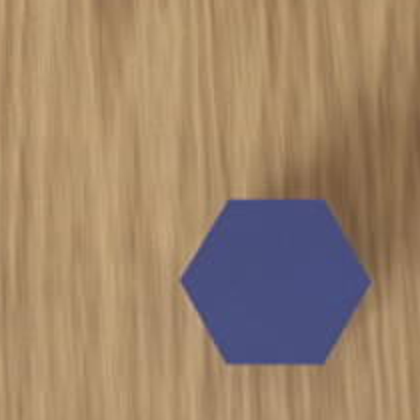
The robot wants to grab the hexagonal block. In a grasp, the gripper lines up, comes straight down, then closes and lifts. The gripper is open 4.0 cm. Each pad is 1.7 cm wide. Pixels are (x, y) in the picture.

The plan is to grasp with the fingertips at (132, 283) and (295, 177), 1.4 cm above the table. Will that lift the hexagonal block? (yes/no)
no
